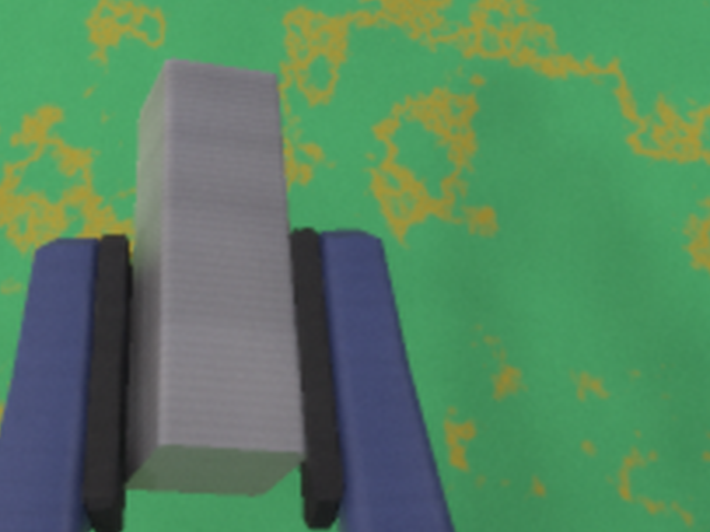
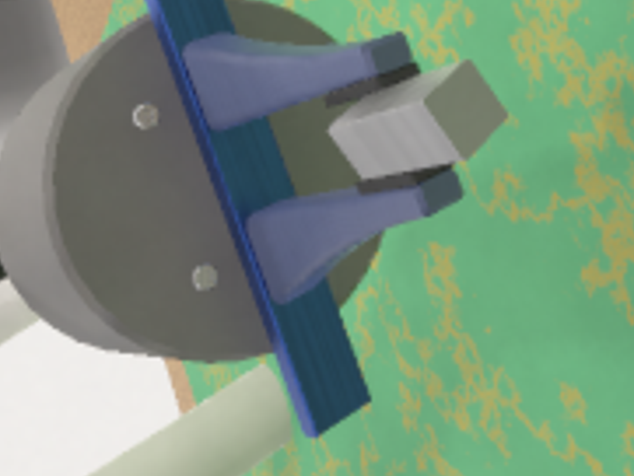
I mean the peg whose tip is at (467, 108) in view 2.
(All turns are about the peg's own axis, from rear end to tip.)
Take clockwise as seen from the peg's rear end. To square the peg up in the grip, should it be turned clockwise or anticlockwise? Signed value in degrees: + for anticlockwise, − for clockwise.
17

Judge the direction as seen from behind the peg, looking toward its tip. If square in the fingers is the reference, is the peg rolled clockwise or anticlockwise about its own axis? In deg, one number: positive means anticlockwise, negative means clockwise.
-17

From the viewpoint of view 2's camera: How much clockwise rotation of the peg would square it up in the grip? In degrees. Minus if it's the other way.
17

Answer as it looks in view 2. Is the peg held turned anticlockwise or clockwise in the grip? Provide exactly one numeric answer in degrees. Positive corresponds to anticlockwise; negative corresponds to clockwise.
17
